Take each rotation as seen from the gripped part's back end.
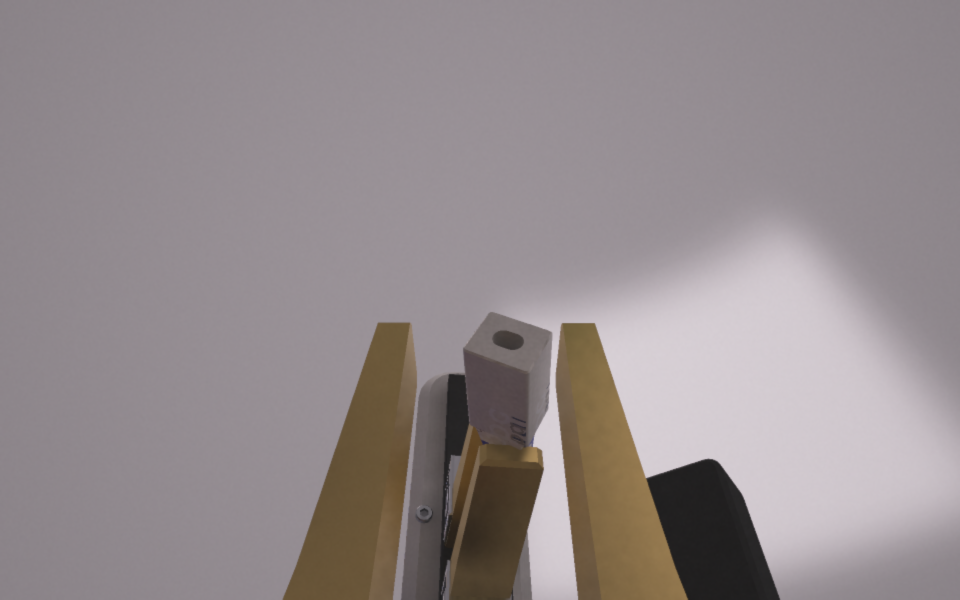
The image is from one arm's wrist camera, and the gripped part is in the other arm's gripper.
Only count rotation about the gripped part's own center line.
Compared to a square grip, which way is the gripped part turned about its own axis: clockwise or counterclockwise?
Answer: Counterclockwise
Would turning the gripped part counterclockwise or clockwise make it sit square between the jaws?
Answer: Clockwise
